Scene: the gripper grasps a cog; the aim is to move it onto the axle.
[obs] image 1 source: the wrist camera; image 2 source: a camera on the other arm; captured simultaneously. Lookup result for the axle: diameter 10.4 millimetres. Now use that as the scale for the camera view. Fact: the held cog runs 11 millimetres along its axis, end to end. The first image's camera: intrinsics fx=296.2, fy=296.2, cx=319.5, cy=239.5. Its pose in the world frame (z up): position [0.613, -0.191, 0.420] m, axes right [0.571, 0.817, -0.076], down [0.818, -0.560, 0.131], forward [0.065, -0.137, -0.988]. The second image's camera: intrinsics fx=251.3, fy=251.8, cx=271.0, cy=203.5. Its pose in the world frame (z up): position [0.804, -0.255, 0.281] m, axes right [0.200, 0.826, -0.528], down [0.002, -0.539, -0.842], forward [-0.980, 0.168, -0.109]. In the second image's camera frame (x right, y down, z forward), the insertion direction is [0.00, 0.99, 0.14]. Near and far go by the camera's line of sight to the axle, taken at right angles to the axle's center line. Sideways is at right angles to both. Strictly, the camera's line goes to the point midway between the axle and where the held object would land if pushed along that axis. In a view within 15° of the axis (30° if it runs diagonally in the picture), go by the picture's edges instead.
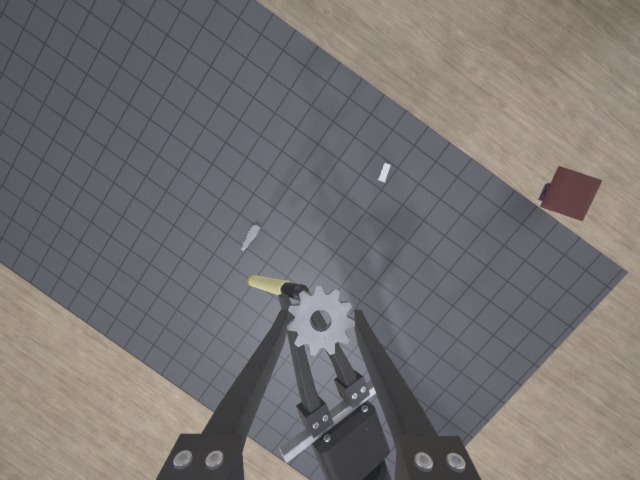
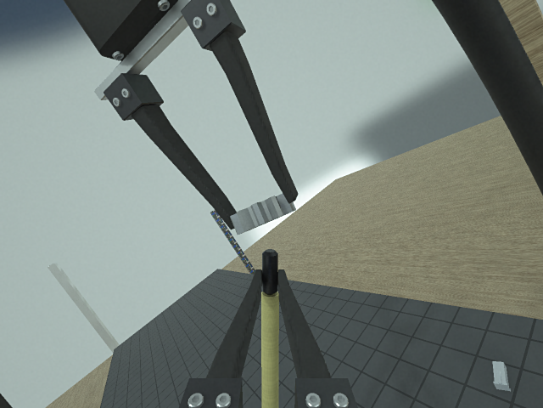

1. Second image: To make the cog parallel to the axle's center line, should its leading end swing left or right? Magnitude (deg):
left, 23°
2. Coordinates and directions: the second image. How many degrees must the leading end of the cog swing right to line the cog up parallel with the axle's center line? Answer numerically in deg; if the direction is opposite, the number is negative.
-23
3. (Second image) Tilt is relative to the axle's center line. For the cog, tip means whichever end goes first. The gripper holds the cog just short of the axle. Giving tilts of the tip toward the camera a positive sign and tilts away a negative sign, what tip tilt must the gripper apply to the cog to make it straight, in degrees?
-13°
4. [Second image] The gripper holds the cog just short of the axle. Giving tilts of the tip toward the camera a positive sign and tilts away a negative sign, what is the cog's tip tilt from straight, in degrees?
+13°
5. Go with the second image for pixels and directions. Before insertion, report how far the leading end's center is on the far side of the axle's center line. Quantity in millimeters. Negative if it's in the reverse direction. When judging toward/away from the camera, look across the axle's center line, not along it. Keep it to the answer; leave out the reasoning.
-12.5
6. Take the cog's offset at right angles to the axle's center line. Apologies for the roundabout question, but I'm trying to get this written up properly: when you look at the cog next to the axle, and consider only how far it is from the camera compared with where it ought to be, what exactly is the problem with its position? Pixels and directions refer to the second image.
It's too close to the camera
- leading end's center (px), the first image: (320, 317)
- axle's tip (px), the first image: (301, 292)
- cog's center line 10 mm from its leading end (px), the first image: (320, 320)
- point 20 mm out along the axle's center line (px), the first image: (314, 296)
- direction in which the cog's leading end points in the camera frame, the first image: [0.01, 0.10, 0.99]
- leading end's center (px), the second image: (267, 222)
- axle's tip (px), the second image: (270, 250)
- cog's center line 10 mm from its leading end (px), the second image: (260, 206)
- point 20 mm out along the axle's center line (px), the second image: (270, 219)
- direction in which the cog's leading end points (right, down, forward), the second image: [0.39, 0.92, -0.08]
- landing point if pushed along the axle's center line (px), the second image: (267, 257)
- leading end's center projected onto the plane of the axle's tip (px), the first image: (306, 311)
